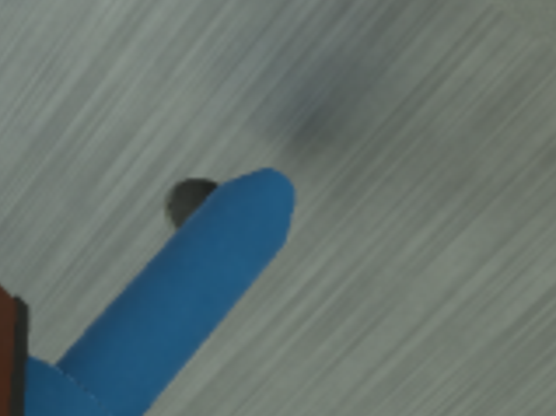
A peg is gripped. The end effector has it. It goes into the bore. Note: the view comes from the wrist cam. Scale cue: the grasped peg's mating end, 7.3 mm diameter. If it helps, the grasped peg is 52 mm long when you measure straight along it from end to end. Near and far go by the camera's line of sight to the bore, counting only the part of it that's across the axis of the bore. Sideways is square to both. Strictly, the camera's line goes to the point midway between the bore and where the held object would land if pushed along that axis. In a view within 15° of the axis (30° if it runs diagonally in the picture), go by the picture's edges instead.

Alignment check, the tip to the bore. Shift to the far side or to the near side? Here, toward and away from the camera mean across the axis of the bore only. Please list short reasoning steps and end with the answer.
Tip at [274, 188], bore at [205, 217]
Gap along the axis ≈ 4.3 mm
Pushed straight in, it lands at [289, 162]
Its miss has a component of 90.7 px to the near side
Scale that way ≈ 8.75 px/mm
Offset = 90.7 / 8.75 = 10.4 mm
Final answer: far side
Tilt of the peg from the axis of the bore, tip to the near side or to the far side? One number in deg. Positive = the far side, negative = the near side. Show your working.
Tip at [274, 188]
20 mm back along its center line: [150, 331]
If it were straight, that would be at [196, 328]
The difference has a component of 32.7 px to the far side
At about 9.7 px/mm, that's 32.7 / 9.7 = 3.4 mm
Its rear end leans asin(3.4 / 20) = 10° that way, so its tip points to the near side
Final answer: -10
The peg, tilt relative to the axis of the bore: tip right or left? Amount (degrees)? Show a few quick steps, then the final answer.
Tip at [274, 188]
20 mm back along its center line: [150, 331]
If it were straight, that would be at [196, 328]
The difference has a component of 38.4 px left
At about 13.25 px/mm, that's 38.4 / 13.25 = 2.9 mm
Its rear end leans asin(2.9 / 20) = 8° that way, so its tip points right
Final answer: right, 8°
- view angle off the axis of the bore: 39°
